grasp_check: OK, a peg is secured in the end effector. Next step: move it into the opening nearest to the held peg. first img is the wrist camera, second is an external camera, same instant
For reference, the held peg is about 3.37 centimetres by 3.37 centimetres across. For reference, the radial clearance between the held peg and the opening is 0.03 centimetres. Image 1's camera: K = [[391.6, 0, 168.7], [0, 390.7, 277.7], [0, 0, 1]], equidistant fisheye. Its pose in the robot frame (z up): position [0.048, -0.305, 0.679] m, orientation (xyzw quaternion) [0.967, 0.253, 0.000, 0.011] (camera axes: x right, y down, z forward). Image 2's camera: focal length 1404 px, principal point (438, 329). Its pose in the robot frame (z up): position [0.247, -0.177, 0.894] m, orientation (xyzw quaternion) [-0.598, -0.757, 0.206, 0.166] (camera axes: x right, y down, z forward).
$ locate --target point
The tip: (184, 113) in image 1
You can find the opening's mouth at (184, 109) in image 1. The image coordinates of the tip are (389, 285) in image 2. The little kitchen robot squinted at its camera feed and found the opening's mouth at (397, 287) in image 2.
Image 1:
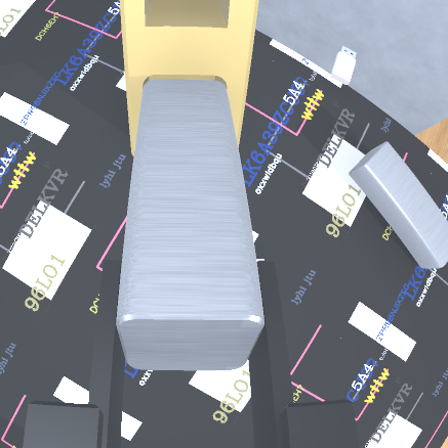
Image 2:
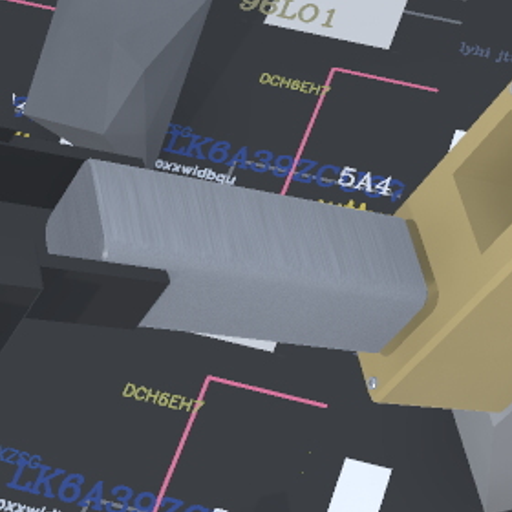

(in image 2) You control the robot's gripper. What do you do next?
It's lined up and straight, so slide it straight in.
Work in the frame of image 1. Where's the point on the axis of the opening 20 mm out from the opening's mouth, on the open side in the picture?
(185, 136)
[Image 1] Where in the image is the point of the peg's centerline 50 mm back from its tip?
(186, 194)
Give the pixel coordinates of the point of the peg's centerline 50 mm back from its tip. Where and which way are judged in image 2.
(249, 264)
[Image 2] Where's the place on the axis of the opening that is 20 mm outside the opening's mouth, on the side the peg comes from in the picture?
(344, 279)
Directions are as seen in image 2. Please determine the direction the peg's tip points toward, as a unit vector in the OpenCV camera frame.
[0.79, 0.11, 0.60]
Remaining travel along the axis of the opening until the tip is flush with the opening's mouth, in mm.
3 mm
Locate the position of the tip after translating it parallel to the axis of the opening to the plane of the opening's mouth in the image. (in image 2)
(397, 287)
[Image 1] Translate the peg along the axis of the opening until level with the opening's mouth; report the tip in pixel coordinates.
(183, 109)
